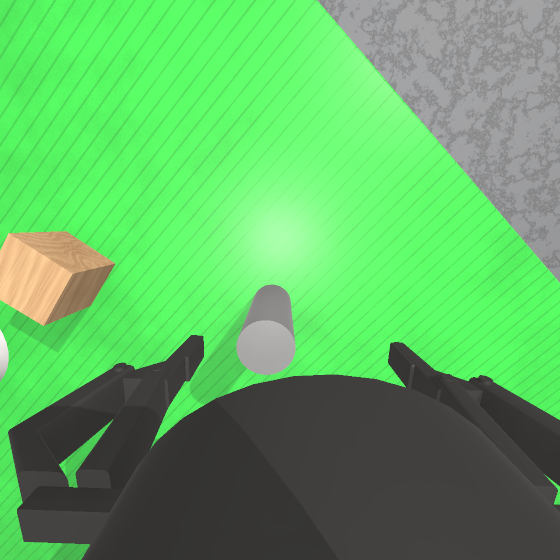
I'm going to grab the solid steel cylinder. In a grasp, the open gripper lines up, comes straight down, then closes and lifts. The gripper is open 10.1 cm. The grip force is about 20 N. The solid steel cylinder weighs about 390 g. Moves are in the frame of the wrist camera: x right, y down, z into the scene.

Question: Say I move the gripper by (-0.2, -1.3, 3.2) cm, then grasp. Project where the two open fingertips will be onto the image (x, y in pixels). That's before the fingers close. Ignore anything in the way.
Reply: (214, 314) and (364, 319)

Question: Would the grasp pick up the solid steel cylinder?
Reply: Yes
